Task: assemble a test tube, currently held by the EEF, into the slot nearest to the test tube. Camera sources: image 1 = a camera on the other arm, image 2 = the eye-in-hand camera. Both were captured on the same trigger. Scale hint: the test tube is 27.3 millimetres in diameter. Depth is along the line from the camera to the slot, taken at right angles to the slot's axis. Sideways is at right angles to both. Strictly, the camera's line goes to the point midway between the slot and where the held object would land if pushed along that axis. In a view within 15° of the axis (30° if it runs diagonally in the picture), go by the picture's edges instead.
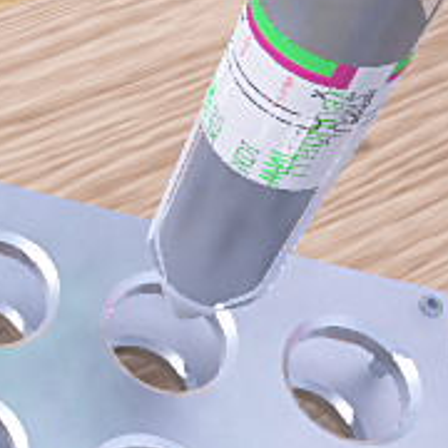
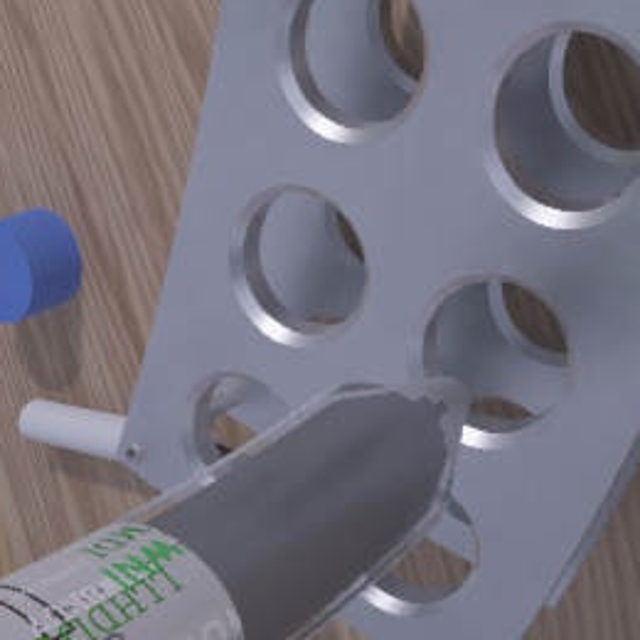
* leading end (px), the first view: [183, 306]
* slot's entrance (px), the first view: [169, 331]
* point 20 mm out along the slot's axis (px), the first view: [191, 289]
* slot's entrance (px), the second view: [488, 363]
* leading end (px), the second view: [450, 397]
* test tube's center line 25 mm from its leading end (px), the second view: [366, 469]
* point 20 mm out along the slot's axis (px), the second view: [431, 416]
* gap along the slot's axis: 13 mm
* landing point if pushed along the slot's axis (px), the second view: [485, 363]
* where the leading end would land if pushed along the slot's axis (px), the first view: [170, 333]
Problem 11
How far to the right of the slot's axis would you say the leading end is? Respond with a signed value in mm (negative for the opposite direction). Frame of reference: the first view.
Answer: 0
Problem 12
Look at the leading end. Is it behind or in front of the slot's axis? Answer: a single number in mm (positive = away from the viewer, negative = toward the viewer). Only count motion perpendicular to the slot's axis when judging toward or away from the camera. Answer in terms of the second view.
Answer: 0
